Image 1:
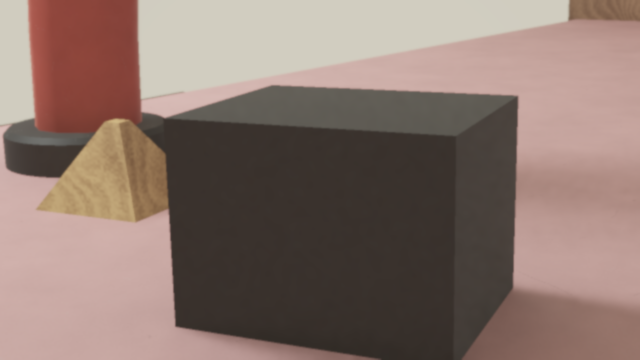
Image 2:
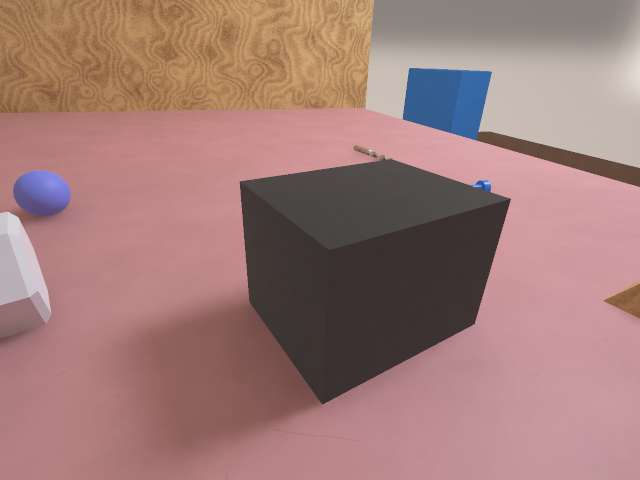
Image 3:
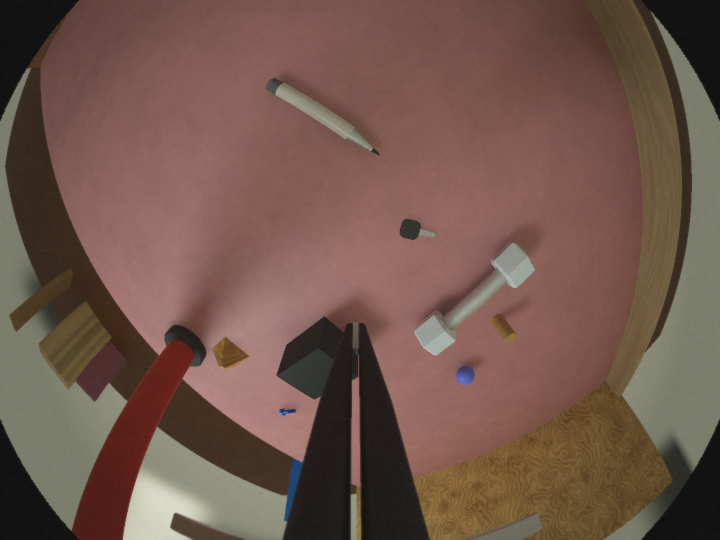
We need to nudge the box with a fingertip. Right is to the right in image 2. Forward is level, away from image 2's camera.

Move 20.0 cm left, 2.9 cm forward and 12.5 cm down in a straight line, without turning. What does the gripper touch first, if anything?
Nothing
